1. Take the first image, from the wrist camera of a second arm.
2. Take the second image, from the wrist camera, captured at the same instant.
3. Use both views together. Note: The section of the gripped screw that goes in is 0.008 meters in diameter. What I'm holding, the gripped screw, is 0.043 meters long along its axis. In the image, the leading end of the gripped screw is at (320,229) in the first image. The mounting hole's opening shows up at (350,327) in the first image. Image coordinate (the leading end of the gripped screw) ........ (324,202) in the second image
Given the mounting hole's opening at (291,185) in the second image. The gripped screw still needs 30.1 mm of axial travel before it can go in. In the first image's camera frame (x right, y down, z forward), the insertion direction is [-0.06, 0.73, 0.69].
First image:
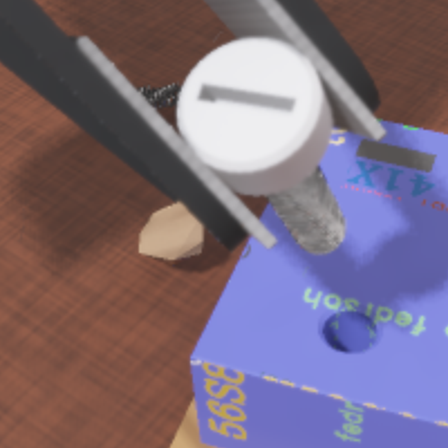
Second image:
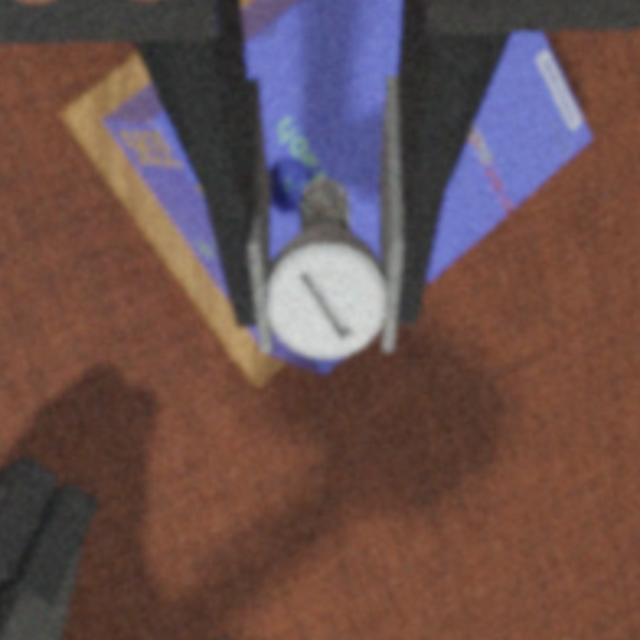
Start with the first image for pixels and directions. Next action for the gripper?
Tilt the gripped screw's back end 10.1° right and 28.2° away from the camera, pivoting on its leading end. Shift the gripped screw 6 mm right and 7 mm away from the camera. Then slide it straight in.
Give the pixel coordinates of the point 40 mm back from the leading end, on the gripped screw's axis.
(253,112)
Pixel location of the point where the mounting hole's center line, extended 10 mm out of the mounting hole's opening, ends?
(354,289)
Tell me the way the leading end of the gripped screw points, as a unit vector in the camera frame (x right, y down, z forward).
[0.15, 0.33, 0.93]
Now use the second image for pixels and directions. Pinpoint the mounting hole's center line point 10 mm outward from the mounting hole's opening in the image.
(317,188)
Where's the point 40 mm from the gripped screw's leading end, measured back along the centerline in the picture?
(326,295)
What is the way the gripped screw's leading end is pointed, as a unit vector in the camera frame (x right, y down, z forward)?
[0.01, -0.51, 0.86]
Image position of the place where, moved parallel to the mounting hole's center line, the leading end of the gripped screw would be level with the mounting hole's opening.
(246,192)
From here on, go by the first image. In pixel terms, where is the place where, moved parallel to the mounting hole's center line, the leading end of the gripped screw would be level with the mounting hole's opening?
(313,356)
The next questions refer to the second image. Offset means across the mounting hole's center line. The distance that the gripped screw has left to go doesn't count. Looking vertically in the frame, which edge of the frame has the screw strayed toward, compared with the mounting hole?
The bottom edge
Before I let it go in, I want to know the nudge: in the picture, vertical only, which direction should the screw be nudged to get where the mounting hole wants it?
Up
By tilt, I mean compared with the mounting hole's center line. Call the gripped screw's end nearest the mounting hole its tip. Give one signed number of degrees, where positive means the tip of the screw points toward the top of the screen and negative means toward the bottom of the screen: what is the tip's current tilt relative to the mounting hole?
16.3
